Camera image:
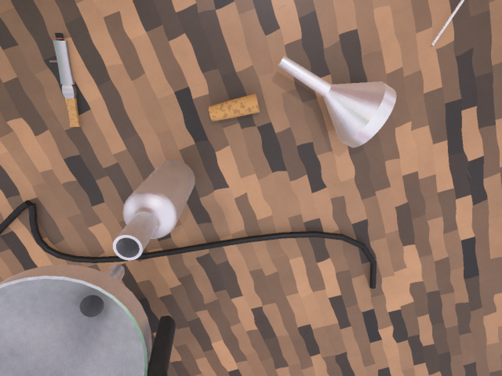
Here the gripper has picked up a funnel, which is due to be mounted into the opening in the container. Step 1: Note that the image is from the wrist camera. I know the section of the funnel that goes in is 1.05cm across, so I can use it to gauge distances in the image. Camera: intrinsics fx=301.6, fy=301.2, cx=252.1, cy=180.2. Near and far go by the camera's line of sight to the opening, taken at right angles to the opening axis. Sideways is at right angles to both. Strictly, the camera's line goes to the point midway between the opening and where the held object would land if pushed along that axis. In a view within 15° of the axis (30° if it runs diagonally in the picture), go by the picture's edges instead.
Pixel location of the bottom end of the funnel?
(116, 271)
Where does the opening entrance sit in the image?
(127, 247)
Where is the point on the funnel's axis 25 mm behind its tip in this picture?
(103, 289)
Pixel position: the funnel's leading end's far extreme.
(111, 278)
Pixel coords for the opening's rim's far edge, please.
(122, 255)
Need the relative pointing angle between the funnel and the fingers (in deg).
25.6
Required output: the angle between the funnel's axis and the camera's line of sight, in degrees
21.0
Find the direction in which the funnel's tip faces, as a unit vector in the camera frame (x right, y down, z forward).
[-0.21, -0.03, 0.98]
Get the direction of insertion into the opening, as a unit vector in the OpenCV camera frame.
[-0.01, -0.34, 0.94]
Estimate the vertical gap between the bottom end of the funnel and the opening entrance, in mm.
13.5
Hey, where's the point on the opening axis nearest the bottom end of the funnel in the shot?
(118, 261)
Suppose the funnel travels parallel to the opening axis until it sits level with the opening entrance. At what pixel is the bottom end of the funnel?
(126, 257)
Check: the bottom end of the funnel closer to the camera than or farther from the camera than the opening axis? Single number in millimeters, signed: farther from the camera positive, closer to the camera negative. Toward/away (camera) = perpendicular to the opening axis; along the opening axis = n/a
+6.2
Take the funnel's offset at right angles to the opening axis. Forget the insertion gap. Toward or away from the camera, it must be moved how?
Toward the camera
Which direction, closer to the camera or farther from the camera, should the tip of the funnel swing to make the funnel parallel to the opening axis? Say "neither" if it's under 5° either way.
closer
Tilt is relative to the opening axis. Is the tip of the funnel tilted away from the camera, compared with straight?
Yes
